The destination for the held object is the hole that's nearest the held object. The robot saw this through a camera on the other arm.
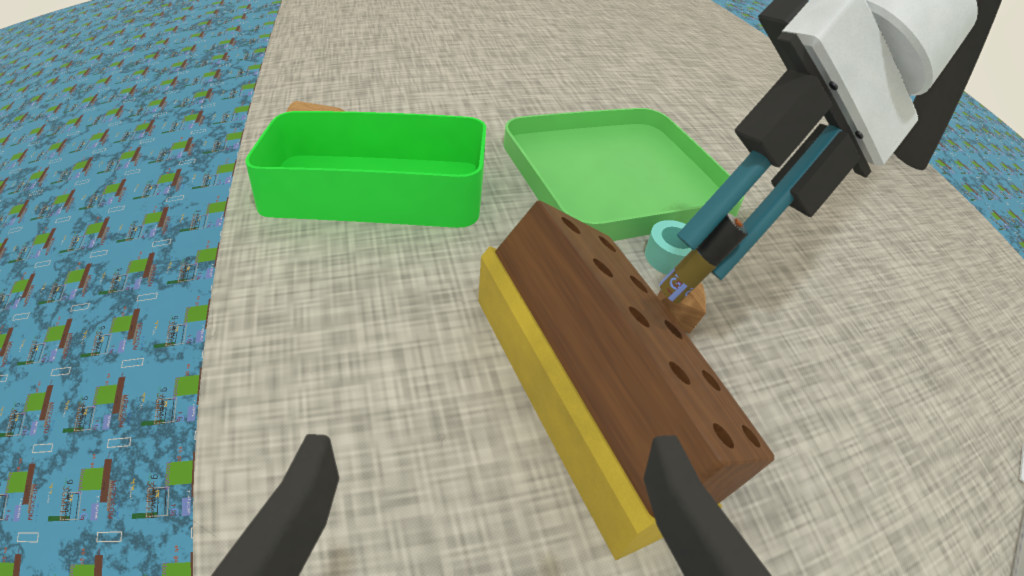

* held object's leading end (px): (669, 292)
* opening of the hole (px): (639, 316)
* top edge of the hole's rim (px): (629, 306)
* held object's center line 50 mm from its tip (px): (737, 223)
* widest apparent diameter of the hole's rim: 29 px
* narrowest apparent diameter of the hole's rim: 8 px
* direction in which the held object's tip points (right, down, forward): [-0.52, 0.65, 0.55]
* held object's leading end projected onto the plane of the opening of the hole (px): (642, 320)

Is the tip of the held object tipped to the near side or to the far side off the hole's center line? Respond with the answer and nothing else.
far side

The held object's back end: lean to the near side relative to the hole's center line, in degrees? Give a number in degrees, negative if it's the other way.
11

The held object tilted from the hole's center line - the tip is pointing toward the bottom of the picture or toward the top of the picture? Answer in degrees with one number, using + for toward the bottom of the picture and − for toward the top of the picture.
-1

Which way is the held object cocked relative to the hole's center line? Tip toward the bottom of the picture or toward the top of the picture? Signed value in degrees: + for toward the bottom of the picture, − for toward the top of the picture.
-1

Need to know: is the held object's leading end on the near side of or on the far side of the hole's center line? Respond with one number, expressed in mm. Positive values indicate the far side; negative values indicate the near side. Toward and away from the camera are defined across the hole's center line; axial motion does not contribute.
0.2
